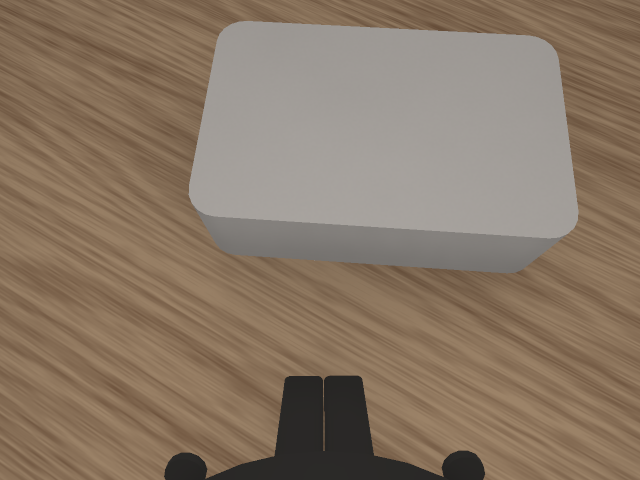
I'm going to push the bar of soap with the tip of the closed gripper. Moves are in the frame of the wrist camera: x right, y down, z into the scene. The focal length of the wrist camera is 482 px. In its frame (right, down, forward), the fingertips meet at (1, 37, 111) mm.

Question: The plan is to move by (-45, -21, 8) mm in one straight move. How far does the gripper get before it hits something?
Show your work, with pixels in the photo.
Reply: Path of the gripper's tip: (323, 400) to (141, 306)
Height above the table: 9 mm to 9 mm
Nothing is in the way.
Answer: All the way
